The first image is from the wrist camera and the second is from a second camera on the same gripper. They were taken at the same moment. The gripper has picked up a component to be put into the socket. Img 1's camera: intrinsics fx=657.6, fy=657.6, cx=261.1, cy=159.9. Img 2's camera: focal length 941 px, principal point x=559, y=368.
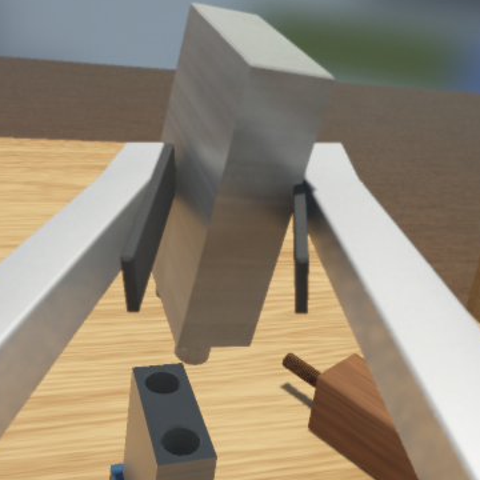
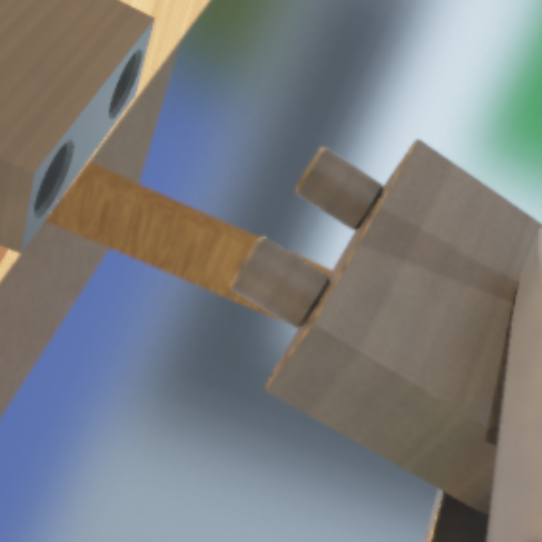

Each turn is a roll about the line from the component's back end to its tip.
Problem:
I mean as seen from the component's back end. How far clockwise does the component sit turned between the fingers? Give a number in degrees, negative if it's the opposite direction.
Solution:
-22
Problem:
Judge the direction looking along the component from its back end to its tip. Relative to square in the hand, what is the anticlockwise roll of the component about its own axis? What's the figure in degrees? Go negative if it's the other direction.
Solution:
22
